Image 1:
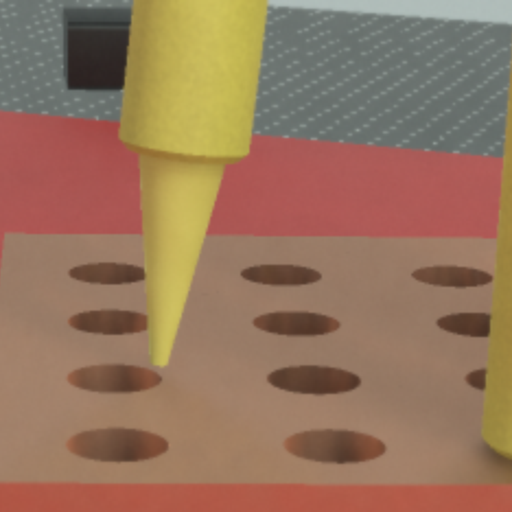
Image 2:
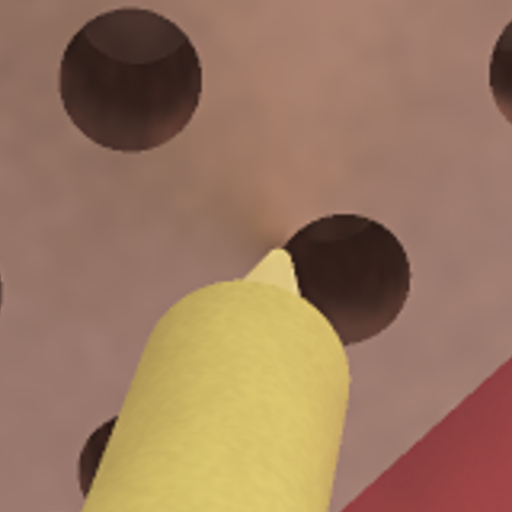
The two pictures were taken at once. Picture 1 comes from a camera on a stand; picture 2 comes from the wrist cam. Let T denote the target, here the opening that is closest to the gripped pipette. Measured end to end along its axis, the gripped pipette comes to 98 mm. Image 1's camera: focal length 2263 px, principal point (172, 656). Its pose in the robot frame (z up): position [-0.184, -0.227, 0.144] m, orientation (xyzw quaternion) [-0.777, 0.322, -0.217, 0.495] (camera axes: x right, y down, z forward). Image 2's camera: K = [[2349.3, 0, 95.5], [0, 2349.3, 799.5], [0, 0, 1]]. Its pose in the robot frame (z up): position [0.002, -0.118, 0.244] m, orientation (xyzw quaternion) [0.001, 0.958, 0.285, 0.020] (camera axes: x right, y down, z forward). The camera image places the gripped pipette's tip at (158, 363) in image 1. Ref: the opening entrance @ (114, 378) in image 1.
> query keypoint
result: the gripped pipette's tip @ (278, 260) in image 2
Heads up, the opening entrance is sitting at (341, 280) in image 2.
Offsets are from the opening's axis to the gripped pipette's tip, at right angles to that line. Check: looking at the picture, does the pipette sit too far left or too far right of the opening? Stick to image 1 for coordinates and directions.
Too far right

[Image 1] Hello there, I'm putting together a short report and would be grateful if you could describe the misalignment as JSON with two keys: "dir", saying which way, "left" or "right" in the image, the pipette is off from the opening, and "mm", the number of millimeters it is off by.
{"dir": "right", "mm": 5}
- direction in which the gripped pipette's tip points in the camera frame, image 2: [0.16, -0.53, 0.83]

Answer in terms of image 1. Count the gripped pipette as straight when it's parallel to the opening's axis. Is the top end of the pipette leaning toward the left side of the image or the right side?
Right side

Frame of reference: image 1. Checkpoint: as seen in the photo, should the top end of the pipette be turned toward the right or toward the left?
left

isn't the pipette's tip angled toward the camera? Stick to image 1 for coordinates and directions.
yes

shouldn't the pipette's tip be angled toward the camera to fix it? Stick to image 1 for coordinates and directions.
no
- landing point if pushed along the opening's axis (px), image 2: (278, 255)

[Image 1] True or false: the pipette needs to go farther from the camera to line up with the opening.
False

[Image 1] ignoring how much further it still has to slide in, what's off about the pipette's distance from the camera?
it's too far
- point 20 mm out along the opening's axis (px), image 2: (355, 381)
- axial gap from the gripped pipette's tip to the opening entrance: 1 mm
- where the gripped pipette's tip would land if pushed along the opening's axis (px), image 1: (158, 373)
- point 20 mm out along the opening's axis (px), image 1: (115, 204)
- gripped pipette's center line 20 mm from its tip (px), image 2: (251, 355)
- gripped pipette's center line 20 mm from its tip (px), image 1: (178, 189)
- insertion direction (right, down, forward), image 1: [-0.02, 0.91, 0.42]
